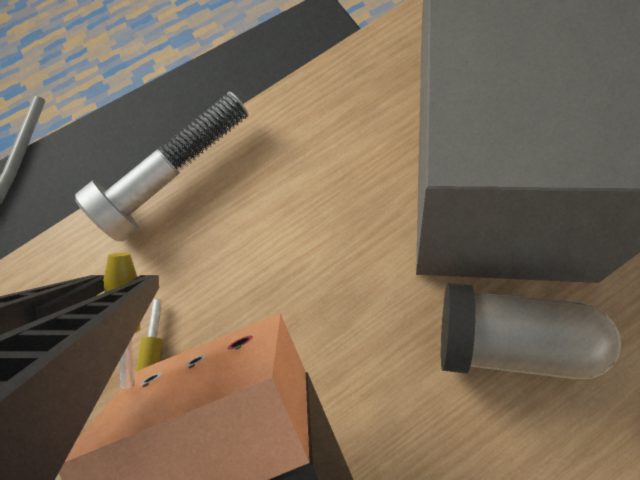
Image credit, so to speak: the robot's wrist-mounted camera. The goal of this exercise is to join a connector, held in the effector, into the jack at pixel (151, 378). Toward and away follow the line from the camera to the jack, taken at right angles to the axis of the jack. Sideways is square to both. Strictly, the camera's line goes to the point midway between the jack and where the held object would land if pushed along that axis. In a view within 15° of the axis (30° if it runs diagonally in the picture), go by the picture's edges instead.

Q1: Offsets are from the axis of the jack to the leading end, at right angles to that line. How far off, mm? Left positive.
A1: 6.8 mm
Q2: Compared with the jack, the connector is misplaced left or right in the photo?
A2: Left
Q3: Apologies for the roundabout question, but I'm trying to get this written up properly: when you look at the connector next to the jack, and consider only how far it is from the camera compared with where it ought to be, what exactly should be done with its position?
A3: Move it farther from the camera
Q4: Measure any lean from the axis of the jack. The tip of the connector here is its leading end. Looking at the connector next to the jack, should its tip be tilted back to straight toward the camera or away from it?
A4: Its tip should be tilted back toward the camera.
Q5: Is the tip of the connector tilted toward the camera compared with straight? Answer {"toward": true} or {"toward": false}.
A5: {"toward": false}
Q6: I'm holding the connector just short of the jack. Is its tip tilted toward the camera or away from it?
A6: Away from the camera.
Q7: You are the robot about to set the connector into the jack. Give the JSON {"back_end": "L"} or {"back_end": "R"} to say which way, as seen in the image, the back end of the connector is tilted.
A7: {"back_end": "R"}
